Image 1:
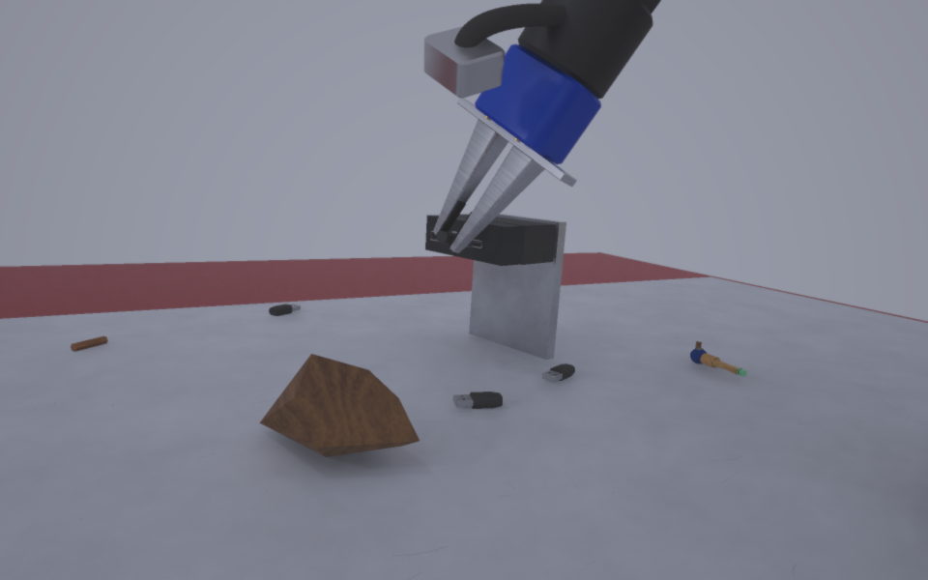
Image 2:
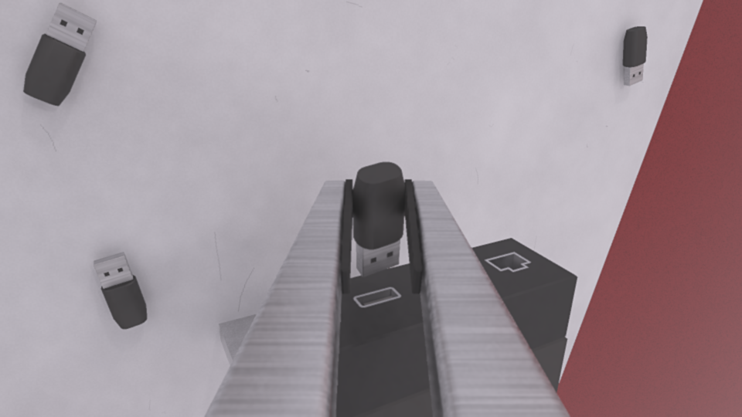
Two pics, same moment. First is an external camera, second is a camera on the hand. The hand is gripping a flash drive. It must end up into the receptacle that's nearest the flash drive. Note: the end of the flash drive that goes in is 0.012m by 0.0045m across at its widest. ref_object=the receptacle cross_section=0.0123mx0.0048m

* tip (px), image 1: (466, 244)
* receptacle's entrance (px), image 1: (476, 243)
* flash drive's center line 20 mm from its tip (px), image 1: (452, 239)
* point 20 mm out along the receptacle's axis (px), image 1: (458, 244)
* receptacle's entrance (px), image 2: (377, 297)
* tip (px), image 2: (377, 266)
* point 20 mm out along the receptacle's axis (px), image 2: (378, 237)
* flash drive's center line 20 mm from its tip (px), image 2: (378, 213)
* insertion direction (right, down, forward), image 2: [-0.01, 0.92, 0.39]
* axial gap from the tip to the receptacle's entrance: 10.7 mm
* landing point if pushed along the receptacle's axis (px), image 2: (377, 297)
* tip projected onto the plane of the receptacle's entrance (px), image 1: (476, 243)
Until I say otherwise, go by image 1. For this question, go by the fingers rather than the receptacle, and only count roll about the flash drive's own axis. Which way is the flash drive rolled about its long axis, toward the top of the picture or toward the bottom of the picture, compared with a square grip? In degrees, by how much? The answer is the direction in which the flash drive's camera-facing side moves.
27° up
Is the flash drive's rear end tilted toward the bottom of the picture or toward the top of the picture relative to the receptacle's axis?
up
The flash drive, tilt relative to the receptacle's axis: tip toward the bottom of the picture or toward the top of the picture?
down
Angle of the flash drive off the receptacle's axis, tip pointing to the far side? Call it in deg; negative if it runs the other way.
10
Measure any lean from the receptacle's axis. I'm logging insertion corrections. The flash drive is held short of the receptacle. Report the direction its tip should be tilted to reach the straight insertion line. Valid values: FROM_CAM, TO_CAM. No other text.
TO_CAM
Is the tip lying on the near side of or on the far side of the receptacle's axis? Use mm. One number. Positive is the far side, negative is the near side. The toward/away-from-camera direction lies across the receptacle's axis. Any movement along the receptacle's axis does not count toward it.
-0.1
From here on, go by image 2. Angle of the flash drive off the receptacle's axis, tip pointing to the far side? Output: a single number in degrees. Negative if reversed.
16
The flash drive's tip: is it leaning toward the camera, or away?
away
